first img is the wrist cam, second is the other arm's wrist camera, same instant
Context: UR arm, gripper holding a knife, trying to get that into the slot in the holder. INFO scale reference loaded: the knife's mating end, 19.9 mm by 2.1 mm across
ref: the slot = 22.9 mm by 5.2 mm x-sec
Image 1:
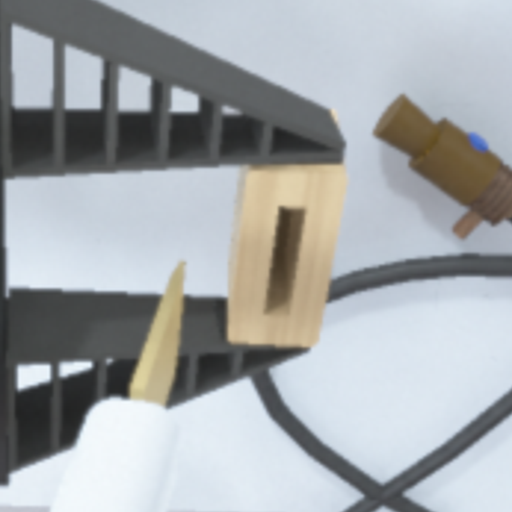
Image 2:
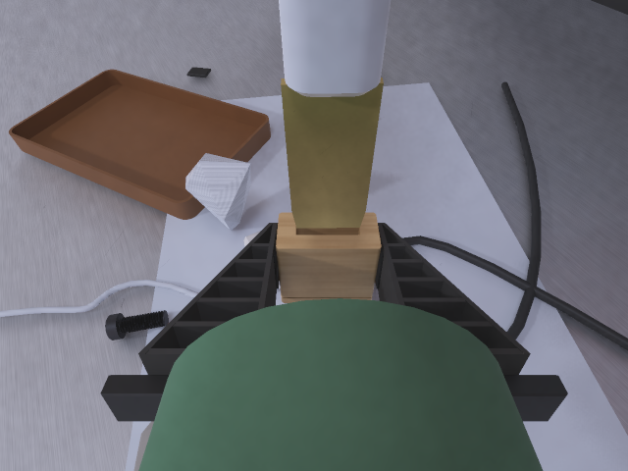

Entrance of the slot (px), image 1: x=284, y=263
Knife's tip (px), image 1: x=178, y=306
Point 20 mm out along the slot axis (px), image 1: x=287, y=314
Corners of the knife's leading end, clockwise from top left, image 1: x=180, y=260, x=185, y=261, x=177, y=350, x=172, y=349
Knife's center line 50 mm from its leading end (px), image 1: x=128, y=459
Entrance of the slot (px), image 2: x=328, y=229
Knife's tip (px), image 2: x=328, y=226
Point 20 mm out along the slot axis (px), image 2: x=329, y=185
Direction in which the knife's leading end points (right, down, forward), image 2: [0.01, 0.60, 0.80]
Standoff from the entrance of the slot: 20.9 mm
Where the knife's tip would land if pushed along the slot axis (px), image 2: x=326, y=272
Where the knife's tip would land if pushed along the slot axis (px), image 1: x=182, y=253

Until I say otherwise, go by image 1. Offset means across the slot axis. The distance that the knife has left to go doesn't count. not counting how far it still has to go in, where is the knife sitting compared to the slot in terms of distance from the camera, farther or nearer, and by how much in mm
nearer, 3.0 mm

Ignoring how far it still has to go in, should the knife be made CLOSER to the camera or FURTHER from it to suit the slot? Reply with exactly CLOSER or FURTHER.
FURTHER

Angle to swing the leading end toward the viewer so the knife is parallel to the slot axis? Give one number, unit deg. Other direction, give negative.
+1

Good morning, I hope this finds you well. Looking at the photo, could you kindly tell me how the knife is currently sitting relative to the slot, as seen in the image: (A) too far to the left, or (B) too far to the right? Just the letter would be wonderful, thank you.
A

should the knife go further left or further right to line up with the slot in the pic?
further right

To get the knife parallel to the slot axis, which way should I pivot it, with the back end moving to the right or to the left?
Right

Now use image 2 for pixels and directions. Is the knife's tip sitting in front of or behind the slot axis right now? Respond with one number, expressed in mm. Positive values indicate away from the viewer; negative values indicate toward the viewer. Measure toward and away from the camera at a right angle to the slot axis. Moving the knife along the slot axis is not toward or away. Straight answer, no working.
-19.8

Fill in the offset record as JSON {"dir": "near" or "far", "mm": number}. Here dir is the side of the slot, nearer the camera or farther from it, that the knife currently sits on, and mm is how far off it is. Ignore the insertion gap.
{"dir": "near", "mm": 19.8}
